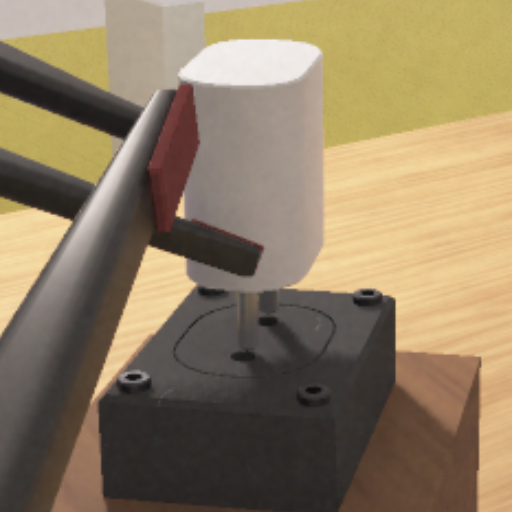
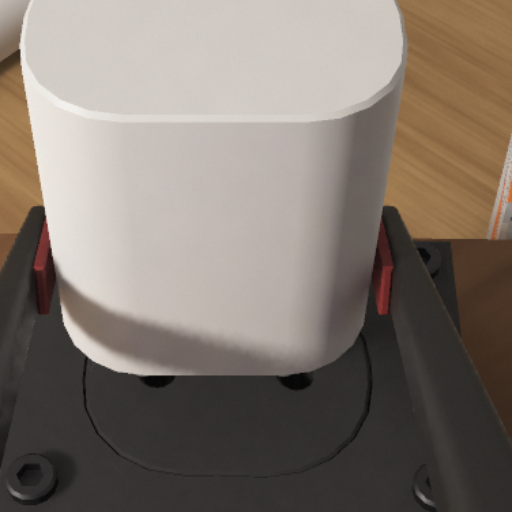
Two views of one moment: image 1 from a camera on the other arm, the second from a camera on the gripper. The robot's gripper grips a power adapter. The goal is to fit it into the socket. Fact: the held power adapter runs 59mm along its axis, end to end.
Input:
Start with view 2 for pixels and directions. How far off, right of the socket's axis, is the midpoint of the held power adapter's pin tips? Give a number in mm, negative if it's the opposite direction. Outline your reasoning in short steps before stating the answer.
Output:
Bottom at (213, 364), socket at (227, 372)
Gap along the axis ≈ 1.6 mm
Pushed straight in, it lands at (214, 371)
Its miss has a component of 13.2 px left
Scale that way ≈ 7.28 px/mm
Offset = 13.2 / 7.28 = 1.8 mm
So: -1.8

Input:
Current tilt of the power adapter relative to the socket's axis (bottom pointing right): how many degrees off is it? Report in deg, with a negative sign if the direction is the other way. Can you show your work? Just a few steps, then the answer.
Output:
Bottom at (213, 364)
50 mm back along its center line: (213, 97)
If it were straight, that would be at (204, 98)
The difference has a component of 9.6 px right
At about 9.61 px/mm, that's 9.6 / 9.61 = 1.0 mm
Its tail end leans asin(1.0 / 50) = 1° that way, so its bottom points left
So: -1

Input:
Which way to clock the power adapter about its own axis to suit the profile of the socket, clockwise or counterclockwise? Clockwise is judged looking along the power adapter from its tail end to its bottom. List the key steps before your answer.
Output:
Across its bottom, its midline runs from (128, 364) to (298, 364)
Matched to the socket, that would run from (128, 362) to (298, 367)
So it's rolled about 2° counterclockwise
So: clockwise
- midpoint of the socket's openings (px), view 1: (256, 338)
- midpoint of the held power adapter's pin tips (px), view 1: (258, 328)
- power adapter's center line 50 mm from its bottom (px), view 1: (253, 105)
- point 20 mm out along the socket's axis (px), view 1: (254, 250)
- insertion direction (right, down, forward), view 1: [-0.03, 0.96, 0.29]
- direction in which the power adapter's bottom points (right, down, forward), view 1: [-0.03, 0.95, 0.31]
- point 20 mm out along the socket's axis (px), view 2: (225, 283)
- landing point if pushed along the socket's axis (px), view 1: (259, 334)
